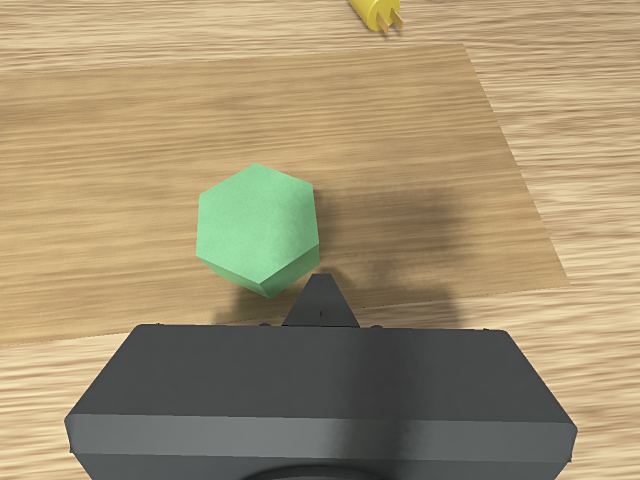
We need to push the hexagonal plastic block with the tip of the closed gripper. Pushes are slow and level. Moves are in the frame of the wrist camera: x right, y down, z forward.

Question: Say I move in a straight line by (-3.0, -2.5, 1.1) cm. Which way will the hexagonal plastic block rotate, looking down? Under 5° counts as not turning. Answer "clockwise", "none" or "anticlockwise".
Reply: none

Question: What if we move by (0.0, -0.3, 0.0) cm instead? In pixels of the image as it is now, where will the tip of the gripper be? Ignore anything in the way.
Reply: (321, 277)
